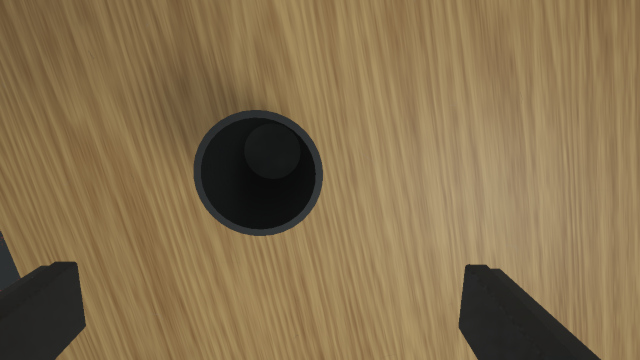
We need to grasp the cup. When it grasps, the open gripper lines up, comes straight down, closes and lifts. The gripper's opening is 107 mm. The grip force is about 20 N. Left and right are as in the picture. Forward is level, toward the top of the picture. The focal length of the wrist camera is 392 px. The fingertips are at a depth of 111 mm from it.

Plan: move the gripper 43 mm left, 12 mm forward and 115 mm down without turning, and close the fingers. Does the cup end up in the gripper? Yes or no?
No

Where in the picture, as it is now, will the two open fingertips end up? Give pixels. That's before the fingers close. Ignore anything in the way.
(119, 168) and (311, 171)
